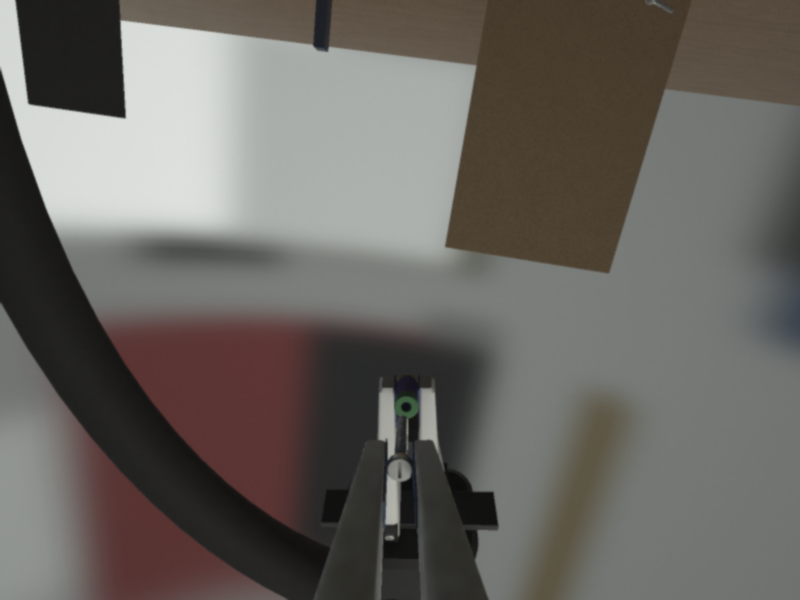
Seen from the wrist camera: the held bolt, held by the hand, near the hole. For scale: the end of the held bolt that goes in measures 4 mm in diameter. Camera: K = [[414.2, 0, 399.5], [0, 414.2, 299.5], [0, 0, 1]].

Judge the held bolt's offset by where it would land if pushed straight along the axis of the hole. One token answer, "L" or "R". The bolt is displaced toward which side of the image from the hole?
L
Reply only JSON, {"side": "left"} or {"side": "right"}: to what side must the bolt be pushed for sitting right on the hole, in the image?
{"side": "right"}
